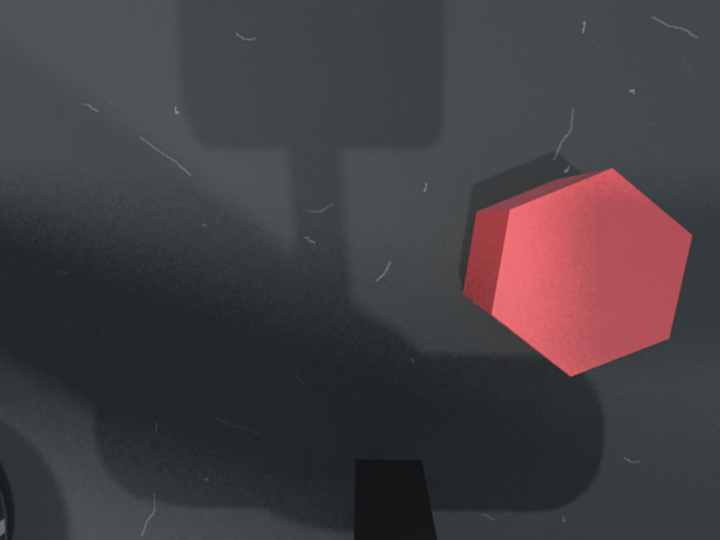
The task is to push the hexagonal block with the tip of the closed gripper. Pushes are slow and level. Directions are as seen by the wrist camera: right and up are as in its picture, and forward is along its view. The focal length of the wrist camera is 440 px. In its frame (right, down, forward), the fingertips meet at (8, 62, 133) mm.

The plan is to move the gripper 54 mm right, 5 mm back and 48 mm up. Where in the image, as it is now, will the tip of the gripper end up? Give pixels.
(575, 317)

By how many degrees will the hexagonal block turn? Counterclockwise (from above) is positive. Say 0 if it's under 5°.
36

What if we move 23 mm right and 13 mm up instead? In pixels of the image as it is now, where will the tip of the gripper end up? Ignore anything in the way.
(462, 432)

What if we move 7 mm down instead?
(387, 500)

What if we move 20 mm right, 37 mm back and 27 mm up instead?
(491, 430)
